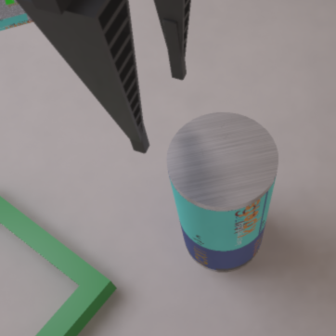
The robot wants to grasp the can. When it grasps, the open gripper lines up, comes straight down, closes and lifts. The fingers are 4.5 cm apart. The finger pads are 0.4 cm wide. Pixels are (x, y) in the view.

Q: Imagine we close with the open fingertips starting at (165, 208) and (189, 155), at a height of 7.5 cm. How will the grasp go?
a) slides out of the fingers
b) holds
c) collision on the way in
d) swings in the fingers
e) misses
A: a
